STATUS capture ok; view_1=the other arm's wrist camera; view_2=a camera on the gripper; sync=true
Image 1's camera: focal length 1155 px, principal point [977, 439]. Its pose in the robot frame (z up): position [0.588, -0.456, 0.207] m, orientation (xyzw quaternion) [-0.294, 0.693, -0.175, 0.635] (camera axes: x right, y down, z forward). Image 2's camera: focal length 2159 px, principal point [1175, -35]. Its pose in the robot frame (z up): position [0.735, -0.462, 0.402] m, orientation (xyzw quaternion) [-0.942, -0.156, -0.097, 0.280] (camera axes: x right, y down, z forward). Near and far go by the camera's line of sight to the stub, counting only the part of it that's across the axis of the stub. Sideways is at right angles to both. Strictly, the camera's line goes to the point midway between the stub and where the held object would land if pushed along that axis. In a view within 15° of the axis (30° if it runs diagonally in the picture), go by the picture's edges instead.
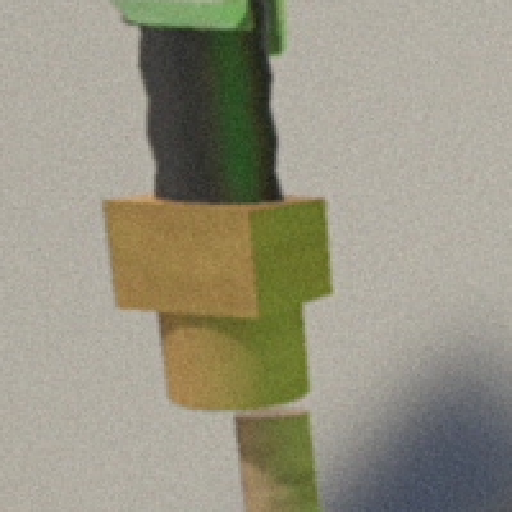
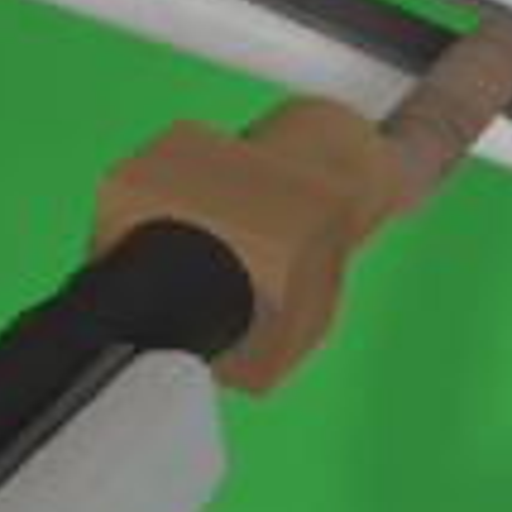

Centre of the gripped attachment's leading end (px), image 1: [240, 395]
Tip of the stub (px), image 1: [271, 412]
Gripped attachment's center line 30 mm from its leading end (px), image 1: [206, 65]
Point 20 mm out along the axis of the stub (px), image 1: [247, 205]
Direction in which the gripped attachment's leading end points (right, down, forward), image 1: [-0.08, 0.96, 0.28]
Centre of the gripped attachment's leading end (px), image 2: [325, 167]
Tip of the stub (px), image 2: [386, 178]
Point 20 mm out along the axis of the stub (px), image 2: [273, 301]
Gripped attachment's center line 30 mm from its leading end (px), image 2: [71, 380]
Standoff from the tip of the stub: 2.2 mm
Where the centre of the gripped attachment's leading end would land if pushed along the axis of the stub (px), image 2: [337, 155]
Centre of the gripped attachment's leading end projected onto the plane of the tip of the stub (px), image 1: [243, 418]

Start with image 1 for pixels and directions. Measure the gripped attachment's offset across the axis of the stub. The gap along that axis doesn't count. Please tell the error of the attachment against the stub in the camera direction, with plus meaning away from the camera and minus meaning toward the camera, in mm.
-3.0 mm

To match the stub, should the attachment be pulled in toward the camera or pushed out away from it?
Pushed out

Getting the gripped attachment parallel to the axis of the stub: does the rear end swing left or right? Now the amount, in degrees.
Left, 1 degree

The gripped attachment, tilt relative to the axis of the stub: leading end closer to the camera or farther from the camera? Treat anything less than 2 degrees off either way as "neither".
Farther

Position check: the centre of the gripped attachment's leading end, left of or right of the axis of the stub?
Left

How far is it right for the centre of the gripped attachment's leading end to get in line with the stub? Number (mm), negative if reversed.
2.4

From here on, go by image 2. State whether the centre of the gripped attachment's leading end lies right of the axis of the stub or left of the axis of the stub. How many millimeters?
Left, 3.7 mm
